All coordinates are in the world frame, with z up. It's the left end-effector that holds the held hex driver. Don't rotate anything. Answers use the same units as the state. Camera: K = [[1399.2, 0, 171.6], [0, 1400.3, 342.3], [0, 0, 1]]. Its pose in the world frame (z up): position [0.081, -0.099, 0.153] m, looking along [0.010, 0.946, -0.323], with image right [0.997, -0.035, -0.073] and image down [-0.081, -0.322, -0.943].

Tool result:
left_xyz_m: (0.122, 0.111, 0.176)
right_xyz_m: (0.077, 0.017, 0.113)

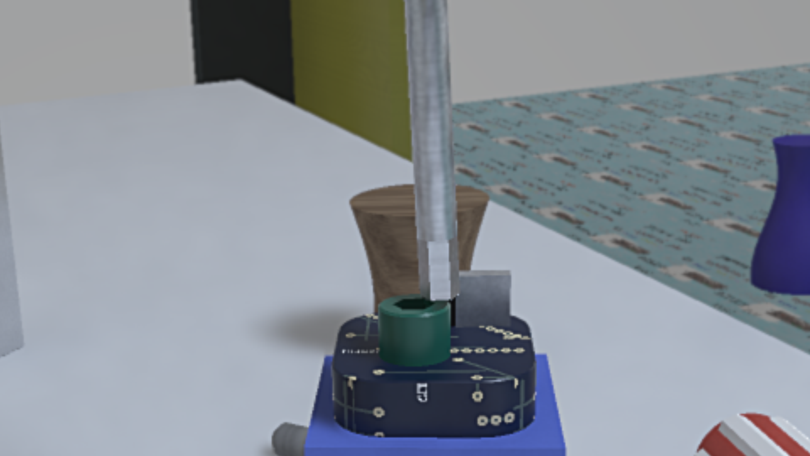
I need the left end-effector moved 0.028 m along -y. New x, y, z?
(0.122, 0.083, 0.176)
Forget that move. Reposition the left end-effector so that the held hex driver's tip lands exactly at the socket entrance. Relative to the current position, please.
(-0.004, 0.001, -0.001)
